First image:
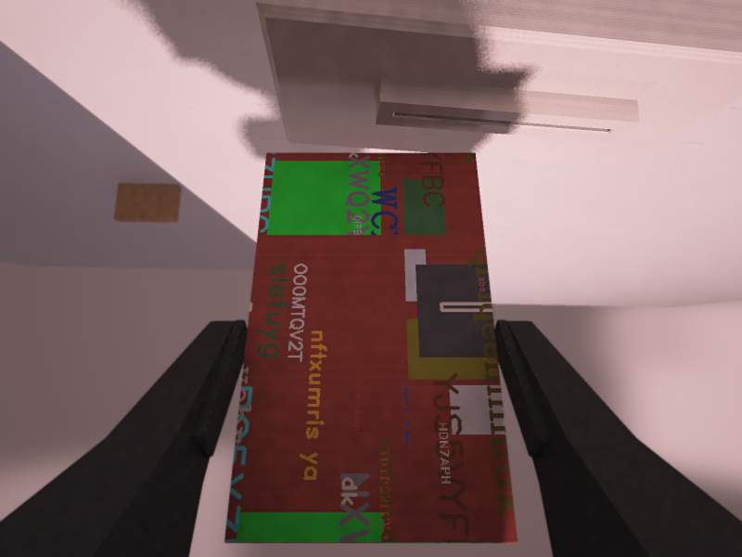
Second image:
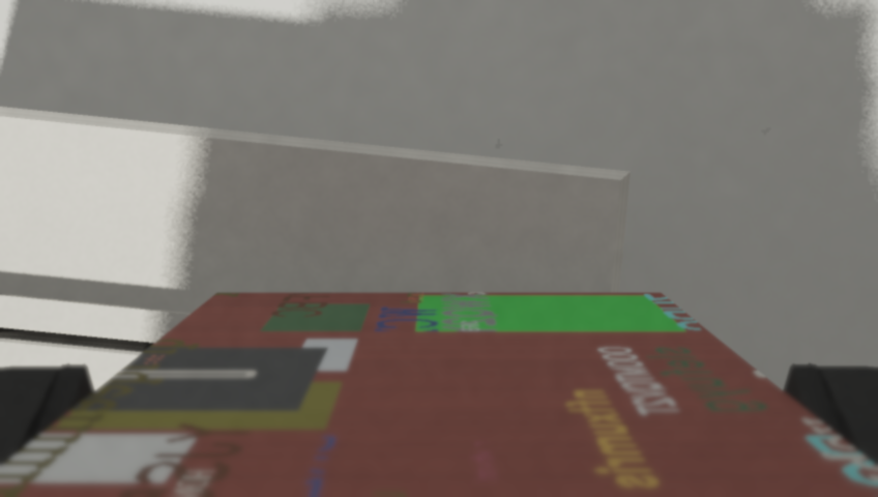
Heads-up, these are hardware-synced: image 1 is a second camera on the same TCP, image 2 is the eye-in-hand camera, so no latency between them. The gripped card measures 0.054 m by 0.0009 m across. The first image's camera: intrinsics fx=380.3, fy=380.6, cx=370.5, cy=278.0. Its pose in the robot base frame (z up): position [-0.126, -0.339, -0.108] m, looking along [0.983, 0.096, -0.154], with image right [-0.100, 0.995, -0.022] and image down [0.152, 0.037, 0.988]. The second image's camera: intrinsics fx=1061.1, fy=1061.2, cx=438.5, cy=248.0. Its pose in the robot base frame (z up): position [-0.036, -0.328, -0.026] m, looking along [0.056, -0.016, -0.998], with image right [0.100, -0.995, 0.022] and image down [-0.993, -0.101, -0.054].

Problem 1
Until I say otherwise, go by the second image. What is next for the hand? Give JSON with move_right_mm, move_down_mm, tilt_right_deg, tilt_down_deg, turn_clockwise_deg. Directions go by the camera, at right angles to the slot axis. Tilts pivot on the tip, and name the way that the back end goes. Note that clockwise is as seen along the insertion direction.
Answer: {"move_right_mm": -32.6, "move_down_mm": 6.9, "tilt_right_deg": 1, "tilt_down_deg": -10, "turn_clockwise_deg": 6}
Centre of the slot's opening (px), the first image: (505, 123)
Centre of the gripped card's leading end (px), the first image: (370, 153)
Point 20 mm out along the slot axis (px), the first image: (508, 202)
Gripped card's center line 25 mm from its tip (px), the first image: (370, 241)
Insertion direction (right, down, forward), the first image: [0.02, -0.99, 0.15]
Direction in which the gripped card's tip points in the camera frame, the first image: [0.00, -0.94, 0.33]
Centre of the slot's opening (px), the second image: (179, 350)
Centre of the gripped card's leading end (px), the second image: (439, 295)
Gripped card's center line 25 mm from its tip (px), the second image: (439, 338)
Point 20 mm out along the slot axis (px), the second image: (137, 358)
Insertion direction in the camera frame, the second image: [-0.02, 0.05, 1.00]
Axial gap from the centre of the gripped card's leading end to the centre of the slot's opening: 5.0 mm
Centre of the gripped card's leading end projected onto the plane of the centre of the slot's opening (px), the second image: (438, 295)
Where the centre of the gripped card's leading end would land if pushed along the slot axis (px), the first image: (371, 135)
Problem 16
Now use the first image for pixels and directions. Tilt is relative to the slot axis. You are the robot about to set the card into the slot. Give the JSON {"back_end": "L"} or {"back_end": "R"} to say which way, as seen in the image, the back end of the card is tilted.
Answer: {"back_end": "R"}
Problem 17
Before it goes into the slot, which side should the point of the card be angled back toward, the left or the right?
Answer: It should be angled back toward the right.
